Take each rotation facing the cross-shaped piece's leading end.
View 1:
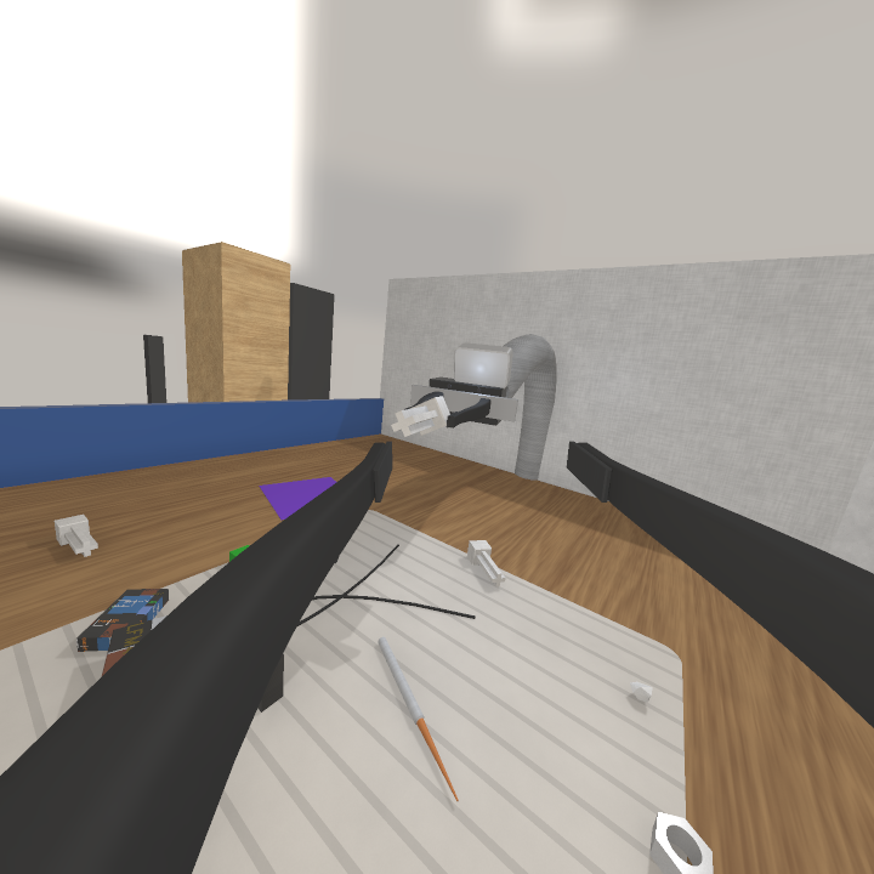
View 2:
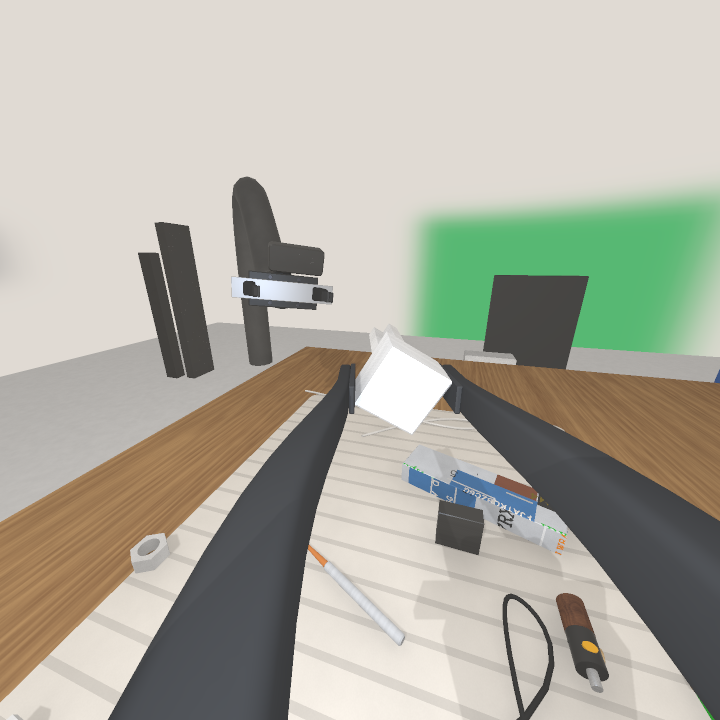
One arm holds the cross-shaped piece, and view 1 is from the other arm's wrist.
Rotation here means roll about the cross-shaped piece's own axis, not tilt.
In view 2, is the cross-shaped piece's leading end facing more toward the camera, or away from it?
away
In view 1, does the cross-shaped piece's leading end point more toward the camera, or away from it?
toward
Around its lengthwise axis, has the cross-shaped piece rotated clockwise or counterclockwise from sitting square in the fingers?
counterclockwise
